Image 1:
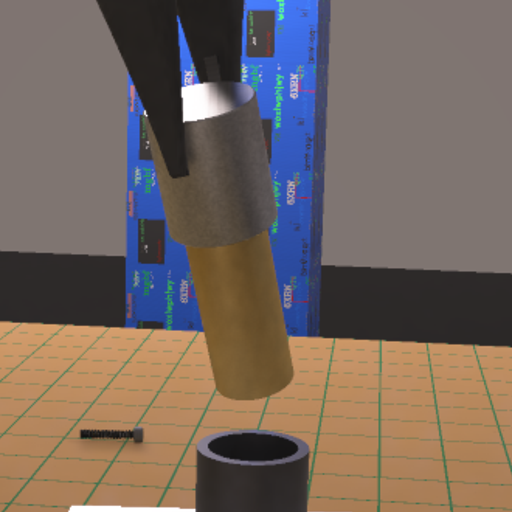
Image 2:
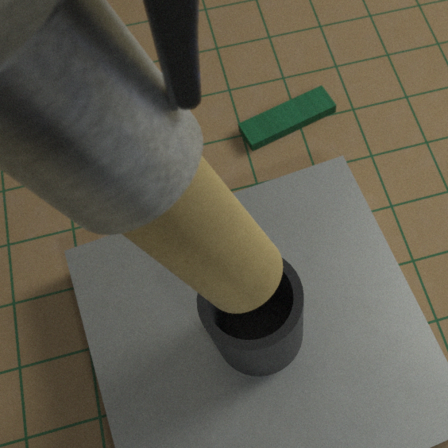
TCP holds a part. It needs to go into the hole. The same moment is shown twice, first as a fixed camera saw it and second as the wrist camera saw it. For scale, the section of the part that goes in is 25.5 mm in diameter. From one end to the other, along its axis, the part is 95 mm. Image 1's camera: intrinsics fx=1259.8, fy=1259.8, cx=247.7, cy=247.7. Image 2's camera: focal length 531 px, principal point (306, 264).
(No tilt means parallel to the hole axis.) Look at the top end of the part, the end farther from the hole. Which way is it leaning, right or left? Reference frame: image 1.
Left

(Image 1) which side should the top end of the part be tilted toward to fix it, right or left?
right

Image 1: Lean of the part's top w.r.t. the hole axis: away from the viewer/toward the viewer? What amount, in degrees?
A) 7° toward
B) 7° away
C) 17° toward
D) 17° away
C
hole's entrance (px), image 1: (253, 446)
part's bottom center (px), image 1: (254, 378)
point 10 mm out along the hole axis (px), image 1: (253, 416)
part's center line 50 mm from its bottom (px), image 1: (226, 239)
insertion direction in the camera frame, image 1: [-0.03, 0.99, 0.16]
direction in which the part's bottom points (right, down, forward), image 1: [0.17, 0.89, 0.42]
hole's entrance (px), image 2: (250, 297)
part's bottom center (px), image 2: (243, 273)
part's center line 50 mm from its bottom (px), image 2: (148, 181)
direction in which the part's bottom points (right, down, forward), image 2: [0.32, 0.42, 0.85]
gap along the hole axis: 22.8 mm
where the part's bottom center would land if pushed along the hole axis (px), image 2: (249, 297)
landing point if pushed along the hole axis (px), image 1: (252, 446)
